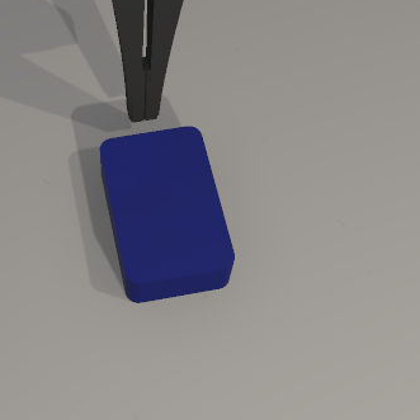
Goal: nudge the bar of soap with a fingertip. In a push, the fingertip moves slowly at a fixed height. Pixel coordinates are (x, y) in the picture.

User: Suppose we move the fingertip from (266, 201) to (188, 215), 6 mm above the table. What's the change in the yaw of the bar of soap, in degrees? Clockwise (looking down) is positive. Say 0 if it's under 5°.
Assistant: 0
